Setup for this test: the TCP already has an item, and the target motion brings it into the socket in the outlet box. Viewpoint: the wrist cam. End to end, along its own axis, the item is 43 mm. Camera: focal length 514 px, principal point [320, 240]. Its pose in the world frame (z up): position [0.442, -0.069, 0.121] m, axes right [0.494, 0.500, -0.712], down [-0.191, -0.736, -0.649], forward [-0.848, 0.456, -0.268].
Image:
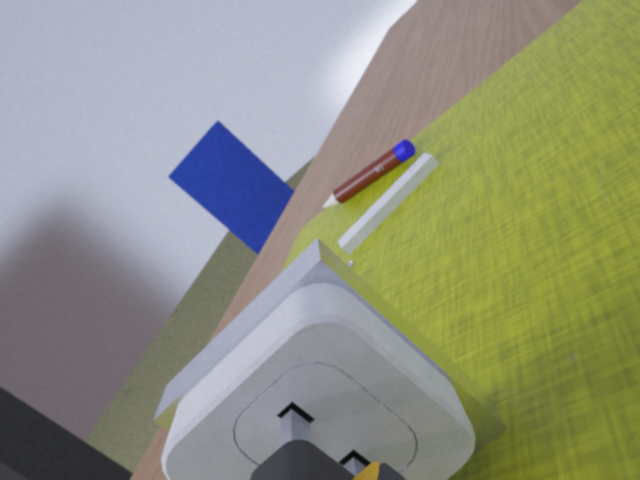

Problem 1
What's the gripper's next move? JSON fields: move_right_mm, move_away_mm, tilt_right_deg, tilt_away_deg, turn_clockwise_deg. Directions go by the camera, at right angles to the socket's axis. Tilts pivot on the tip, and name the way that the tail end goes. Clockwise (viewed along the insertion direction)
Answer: {"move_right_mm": 0.2, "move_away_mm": 0.2, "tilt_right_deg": 0, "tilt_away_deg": 0, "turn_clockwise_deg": 0}

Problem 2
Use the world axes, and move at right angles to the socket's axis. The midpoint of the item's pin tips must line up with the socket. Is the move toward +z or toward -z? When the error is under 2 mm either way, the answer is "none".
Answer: none

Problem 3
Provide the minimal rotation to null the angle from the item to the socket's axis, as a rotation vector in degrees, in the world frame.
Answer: [0, 0, 0]

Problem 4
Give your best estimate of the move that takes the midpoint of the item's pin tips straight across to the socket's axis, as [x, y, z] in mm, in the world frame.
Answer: [0.0, 0.0, -0.3]
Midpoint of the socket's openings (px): [326, 441]
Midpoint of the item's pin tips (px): [326, 444]
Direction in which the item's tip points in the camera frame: [-0.04, -0.34, 0.94]
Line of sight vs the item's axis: 41°
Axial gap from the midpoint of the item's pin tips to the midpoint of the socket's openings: 1 mm
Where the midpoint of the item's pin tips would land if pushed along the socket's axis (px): [326, 440]
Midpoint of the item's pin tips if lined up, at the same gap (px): [327, 444]
